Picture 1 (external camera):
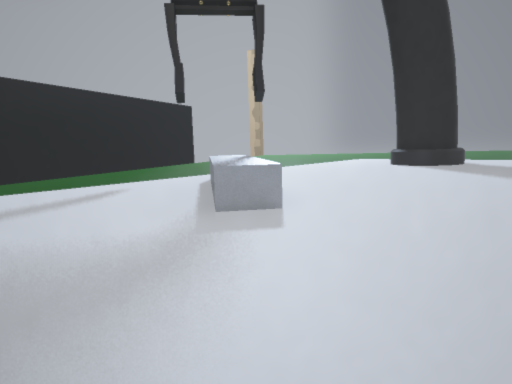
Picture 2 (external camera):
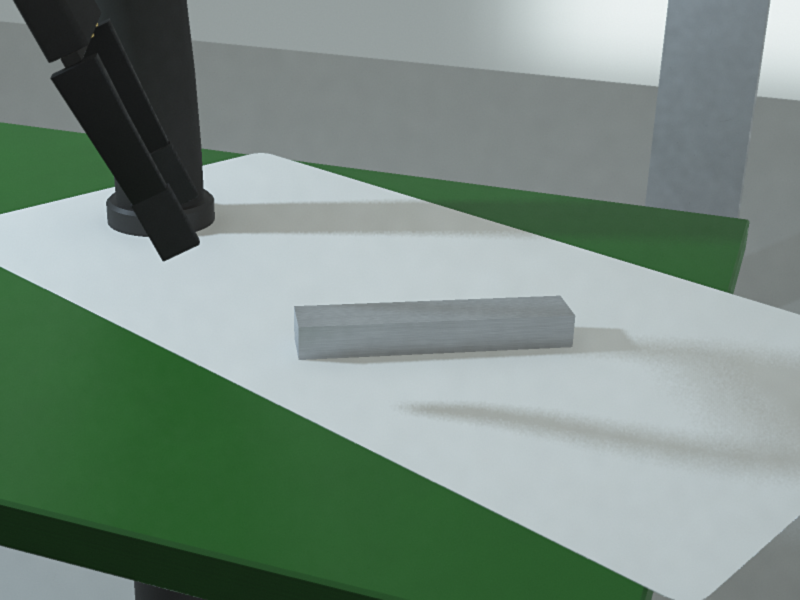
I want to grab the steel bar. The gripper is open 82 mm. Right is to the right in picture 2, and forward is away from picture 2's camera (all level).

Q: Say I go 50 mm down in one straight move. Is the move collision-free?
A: Yes.
